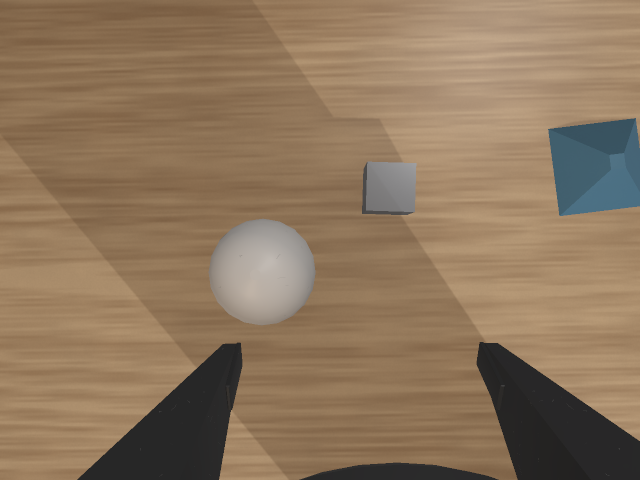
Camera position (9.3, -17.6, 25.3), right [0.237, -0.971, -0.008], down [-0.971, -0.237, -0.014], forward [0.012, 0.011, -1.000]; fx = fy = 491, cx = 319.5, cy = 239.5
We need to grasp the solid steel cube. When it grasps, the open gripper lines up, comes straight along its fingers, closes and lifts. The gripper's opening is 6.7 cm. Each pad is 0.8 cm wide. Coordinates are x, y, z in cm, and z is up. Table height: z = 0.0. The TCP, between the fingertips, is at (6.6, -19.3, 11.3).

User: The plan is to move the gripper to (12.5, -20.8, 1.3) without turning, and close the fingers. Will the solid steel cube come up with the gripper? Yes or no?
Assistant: Yes

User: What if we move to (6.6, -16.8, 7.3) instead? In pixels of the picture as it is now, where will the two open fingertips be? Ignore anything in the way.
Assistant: (194, 313) and (377, 312)

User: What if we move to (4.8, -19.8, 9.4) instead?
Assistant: (252, 398) and (460, 398)

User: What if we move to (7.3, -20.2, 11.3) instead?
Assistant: (276, 338) and (512, 337)

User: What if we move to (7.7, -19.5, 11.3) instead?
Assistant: (256, 317) and (492, 316)
